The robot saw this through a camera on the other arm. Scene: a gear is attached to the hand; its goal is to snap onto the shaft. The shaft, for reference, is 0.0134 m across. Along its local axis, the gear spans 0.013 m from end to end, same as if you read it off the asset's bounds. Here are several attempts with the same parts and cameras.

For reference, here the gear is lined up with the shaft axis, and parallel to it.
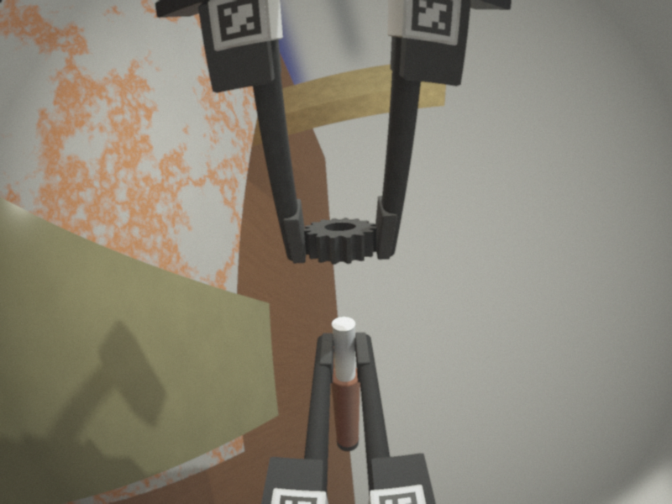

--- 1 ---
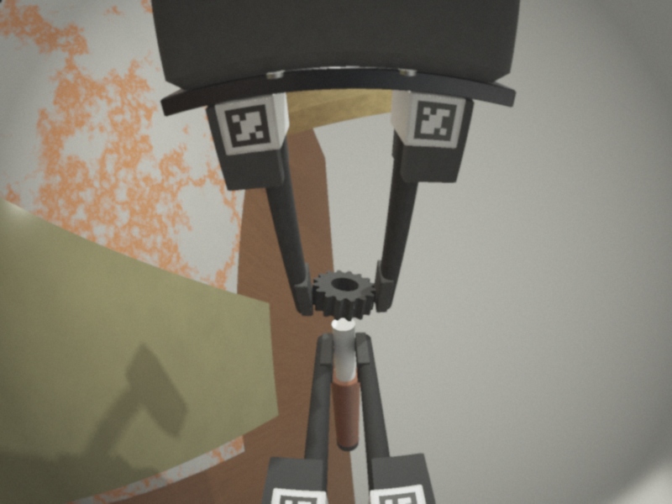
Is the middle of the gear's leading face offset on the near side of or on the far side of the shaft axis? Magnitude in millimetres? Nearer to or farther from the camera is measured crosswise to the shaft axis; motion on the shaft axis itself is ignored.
Far side, 4 mm
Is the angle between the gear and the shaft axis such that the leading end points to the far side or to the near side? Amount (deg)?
0°
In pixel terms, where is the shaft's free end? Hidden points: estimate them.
(343, 323)
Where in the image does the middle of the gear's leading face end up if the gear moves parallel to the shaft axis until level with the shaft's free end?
(343, 320)
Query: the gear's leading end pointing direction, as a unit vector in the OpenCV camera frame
[-0.11, 0.92, 0.38]

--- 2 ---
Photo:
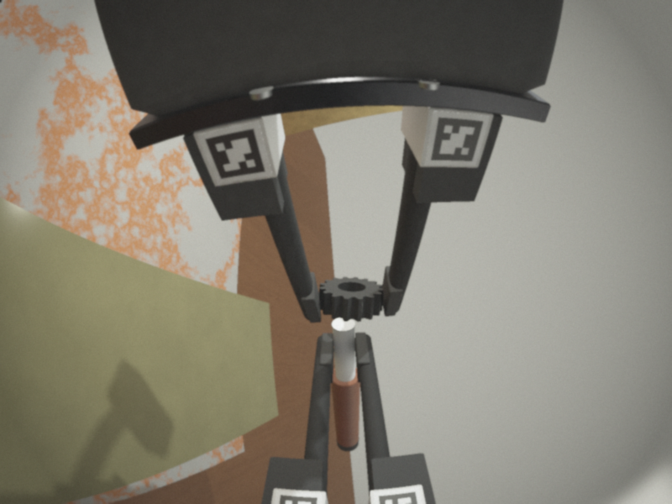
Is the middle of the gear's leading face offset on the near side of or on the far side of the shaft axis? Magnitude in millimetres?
0 mm
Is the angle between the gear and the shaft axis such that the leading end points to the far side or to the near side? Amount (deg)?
Near side, 9°
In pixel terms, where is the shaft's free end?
(343, 323)
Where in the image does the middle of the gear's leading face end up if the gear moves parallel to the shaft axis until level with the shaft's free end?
(351, 323)
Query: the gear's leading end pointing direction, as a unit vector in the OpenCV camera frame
[-0.03, 0.97, 0.24]

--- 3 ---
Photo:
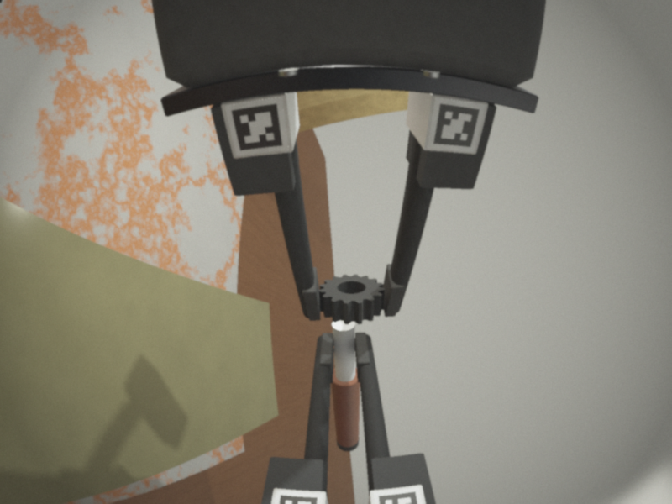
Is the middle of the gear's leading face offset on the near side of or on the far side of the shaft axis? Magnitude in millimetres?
0 mm
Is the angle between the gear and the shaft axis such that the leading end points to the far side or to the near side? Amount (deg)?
Near side, 3°
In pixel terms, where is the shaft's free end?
(343, 323)
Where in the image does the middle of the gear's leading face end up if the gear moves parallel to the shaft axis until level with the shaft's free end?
(351, 323)
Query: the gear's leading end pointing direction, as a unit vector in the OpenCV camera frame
[0.02, 0.94, 0.34]

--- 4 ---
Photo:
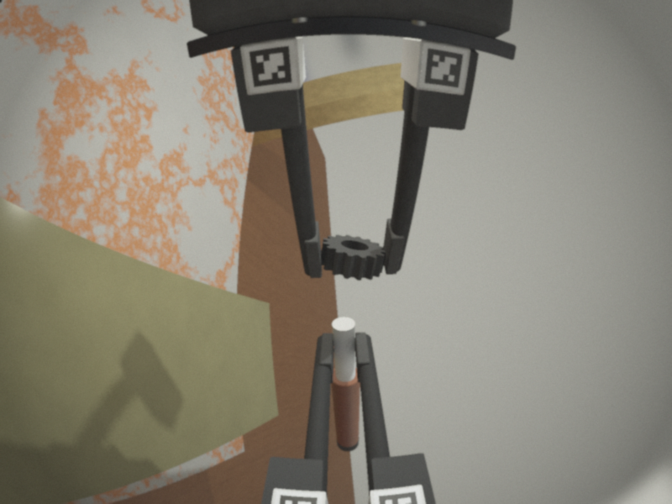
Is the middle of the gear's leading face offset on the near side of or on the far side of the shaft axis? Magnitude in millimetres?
Far side, 11 mm
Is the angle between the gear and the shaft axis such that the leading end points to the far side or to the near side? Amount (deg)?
Near side, 1°
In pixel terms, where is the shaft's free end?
(343, 323)
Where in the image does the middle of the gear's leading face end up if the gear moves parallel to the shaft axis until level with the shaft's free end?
(351, 313)
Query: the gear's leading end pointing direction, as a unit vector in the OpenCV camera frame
[-0.15, 0.92, 0.37]
